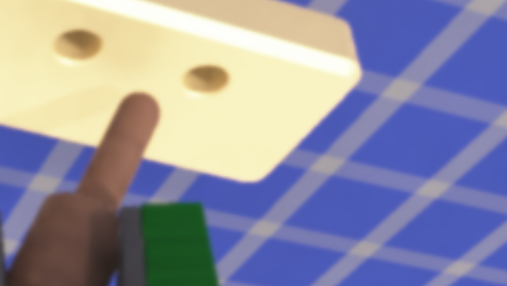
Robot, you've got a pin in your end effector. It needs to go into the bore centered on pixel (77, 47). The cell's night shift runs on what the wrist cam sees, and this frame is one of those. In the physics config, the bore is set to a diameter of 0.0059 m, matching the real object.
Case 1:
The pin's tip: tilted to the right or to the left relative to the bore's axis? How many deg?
25° right

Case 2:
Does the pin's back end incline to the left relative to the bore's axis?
Yes

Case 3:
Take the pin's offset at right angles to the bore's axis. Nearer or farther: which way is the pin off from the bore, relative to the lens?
Farther

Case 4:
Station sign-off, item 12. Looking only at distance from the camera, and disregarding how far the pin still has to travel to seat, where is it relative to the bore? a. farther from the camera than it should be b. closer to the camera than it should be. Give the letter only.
a
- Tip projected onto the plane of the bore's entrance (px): [145, 80]
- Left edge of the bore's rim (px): [53, 49]
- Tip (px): [146, 97]
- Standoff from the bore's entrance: 2.7 mm
